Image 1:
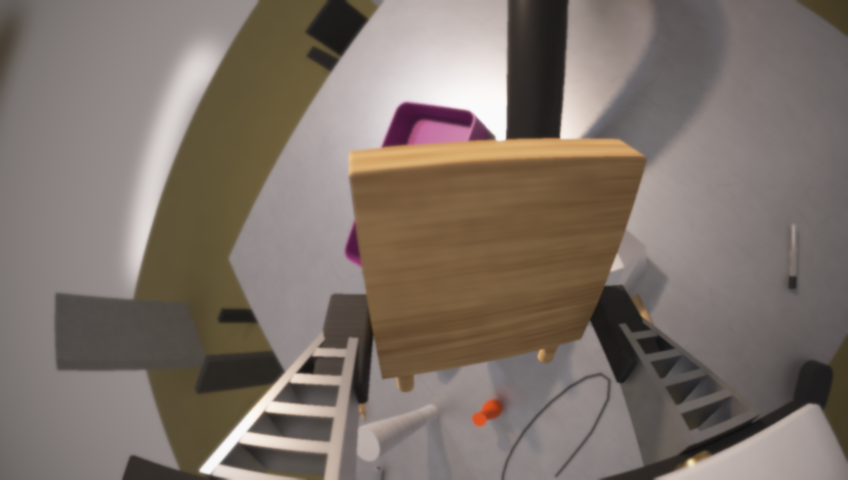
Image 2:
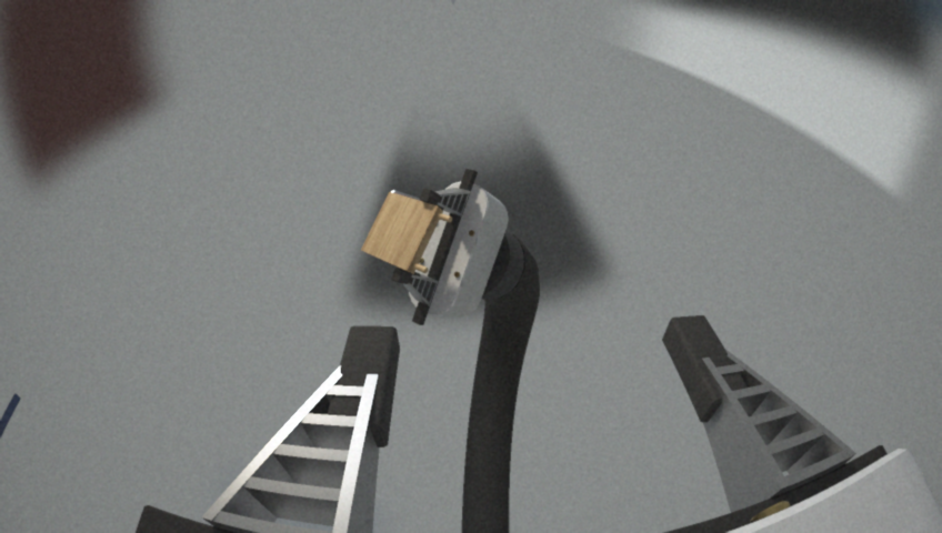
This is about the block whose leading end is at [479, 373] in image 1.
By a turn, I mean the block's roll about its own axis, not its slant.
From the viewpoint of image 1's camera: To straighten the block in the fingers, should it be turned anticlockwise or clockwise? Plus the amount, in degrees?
9° clockwise

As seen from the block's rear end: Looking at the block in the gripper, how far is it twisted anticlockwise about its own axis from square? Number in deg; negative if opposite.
9

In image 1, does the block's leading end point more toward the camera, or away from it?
away

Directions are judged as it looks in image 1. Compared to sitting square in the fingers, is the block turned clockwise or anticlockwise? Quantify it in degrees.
9° anticlockwise

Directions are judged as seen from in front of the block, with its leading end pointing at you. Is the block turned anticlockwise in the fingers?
no
